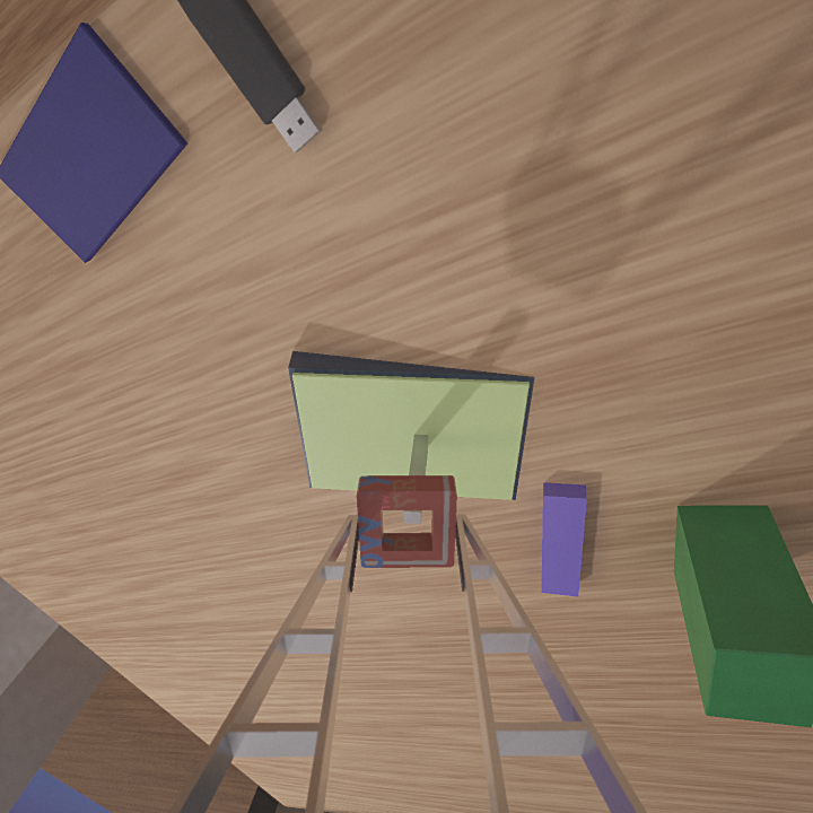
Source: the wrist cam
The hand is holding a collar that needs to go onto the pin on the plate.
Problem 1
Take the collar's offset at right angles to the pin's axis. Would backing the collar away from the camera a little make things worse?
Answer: No
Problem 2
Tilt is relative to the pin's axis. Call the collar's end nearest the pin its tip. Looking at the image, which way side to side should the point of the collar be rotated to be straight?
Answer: Right
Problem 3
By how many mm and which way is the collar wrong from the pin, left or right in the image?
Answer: 2 mm left
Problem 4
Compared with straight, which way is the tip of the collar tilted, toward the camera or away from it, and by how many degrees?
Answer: Away from the camera, 10°
